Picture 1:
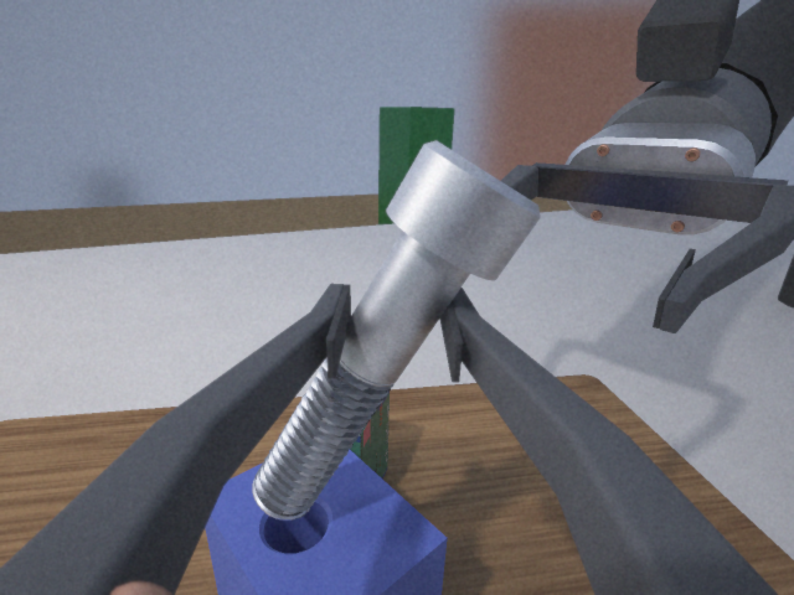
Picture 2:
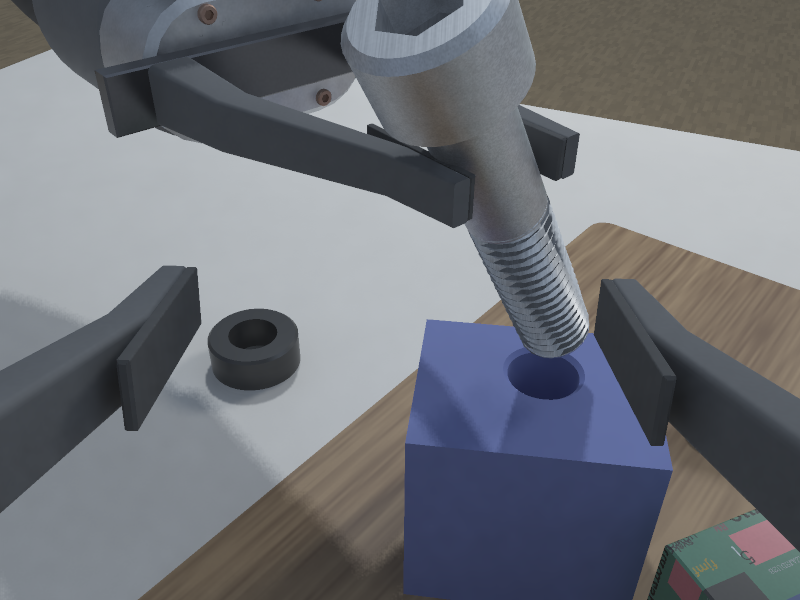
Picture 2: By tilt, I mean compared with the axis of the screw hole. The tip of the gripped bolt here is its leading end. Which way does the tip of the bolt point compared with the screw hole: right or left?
Right

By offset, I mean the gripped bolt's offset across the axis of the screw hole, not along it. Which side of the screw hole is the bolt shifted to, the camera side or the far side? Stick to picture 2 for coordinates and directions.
The far side, 3 mm.

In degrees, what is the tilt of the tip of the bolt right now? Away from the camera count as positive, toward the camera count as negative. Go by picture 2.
+24.2°

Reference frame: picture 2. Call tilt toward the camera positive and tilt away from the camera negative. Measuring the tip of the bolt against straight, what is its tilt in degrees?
-24.2°

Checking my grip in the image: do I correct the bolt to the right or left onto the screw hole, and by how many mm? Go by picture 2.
Left, 1 mm

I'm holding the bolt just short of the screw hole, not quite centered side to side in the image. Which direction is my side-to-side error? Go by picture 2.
Rightward.
